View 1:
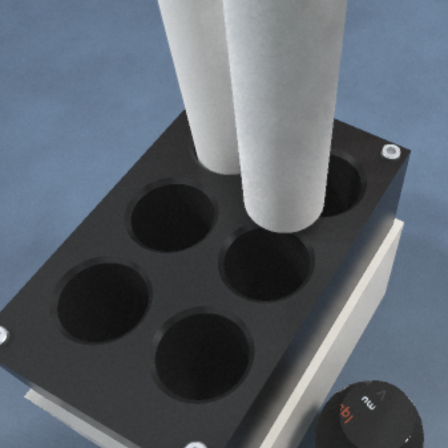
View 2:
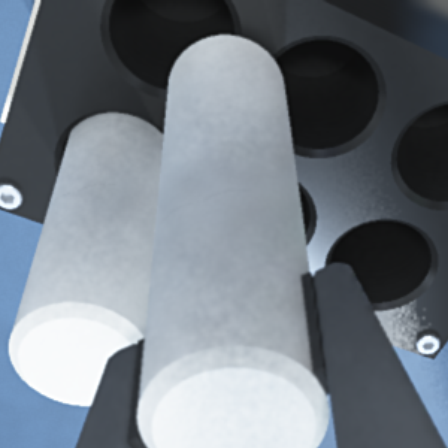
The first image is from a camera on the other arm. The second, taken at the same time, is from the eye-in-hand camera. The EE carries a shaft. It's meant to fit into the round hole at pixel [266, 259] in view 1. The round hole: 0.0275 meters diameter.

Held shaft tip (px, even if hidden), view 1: (284, 202)
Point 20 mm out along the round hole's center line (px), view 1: (261, 222)
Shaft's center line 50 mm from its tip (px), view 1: (284, 82)
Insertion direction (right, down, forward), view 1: [-0.01, 0.44, 0.90]
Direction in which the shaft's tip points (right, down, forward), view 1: [-0.05, 0.40, 0.91]
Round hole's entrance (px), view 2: (320, 100)
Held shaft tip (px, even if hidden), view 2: (226, 89)
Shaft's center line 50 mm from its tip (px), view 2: (229, 202)
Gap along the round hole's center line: 1.7 mm
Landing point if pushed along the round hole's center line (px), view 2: (226, 85)
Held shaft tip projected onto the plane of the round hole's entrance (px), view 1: (284, 205)
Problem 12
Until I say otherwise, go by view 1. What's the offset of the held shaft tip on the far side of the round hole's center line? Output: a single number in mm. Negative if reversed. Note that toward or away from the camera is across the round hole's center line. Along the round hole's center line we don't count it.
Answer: +20.5
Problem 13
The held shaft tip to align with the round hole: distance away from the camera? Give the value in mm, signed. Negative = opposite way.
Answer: -20.5
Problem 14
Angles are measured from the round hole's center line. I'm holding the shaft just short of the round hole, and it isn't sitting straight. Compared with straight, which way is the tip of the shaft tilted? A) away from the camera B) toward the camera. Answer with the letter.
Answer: A
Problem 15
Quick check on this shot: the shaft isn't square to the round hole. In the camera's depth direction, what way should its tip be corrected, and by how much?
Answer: Toward the camera, 2.2°
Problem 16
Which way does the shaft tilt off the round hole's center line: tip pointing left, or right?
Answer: Left
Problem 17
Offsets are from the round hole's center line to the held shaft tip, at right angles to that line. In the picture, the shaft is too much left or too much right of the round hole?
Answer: Too much right
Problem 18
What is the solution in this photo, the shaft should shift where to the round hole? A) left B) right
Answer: A
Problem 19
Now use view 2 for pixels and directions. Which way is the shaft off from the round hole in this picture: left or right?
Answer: left
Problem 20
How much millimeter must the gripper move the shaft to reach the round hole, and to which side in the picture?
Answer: 21.4 mm to the right
